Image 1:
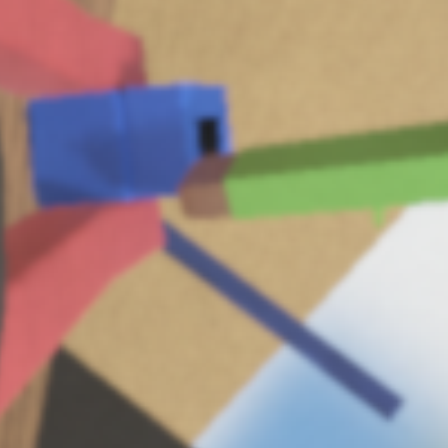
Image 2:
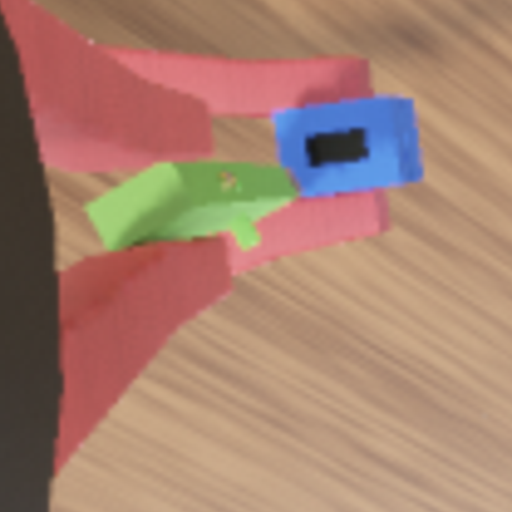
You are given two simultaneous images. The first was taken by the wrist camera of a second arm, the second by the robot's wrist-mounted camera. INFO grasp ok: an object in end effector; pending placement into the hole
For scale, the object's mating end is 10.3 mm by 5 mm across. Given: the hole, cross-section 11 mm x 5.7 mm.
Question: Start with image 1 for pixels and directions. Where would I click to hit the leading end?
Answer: [188, 188]

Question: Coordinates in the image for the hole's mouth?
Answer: [209, 136]

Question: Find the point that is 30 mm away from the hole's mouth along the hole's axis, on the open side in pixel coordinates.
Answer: [409, 117]

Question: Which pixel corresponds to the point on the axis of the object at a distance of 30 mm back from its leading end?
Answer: [403, 165]

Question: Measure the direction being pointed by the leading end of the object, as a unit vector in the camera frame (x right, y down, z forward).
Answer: [-0.98, 0.11, 0.15]

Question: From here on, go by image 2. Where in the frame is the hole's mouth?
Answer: [336, 147]

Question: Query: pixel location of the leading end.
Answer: [276, 195]

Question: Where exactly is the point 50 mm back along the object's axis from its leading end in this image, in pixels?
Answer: [165, 204]

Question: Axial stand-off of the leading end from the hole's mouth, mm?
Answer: 0.2 mm

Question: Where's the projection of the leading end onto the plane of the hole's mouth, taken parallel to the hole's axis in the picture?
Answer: [276, 195]

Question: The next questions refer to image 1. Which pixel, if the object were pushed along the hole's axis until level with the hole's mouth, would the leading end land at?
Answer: [187, 188]

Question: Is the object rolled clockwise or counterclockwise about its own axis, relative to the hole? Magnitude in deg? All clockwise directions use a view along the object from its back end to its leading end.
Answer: Counterclockwise, 22 degrees

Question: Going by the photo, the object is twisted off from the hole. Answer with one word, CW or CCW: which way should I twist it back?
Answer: CW

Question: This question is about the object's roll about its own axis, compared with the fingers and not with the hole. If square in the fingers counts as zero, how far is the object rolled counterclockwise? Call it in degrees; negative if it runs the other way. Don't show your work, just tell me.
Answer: 22

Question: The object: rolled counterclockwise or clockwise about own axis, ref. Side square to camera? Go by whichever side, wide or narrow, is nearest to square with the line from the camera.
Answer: Counterclockwise

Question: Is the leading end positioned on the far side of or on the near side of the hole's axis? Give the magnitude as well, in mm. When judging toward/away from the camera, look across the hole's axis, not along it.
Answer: Near side, 11.6 mm
